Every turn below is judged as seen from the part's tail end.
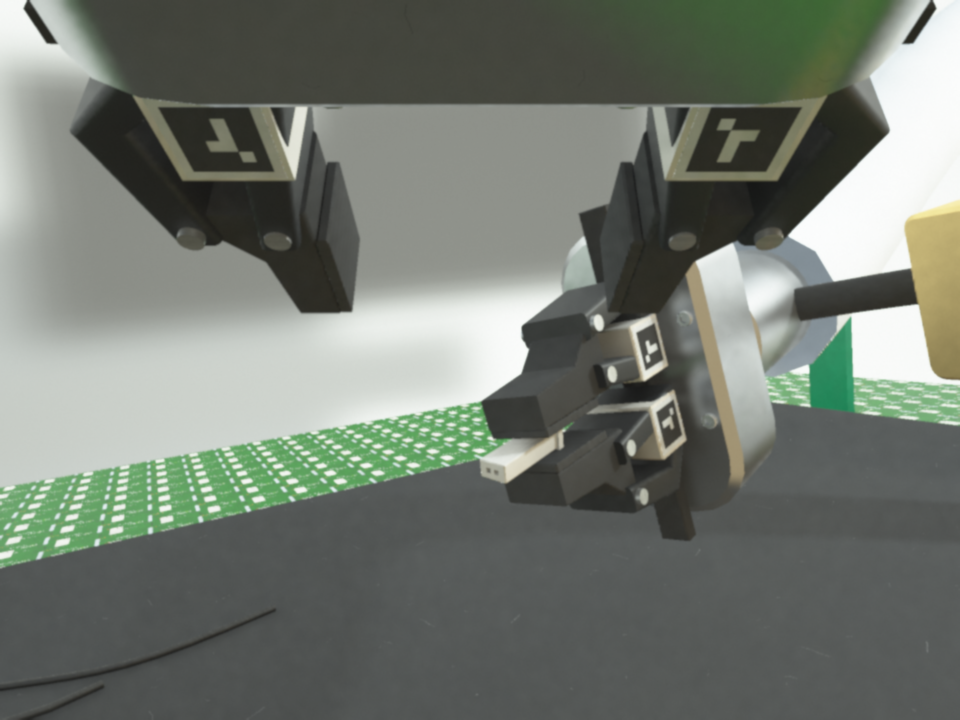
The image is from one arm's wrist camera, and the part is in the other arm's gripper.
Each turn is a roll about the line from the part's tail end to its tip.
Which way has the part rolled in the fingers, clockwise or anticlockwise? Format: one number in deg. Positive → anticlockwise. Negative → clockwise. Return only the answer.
14

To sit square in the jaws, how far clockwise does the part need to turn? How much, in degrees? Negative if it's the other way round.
14
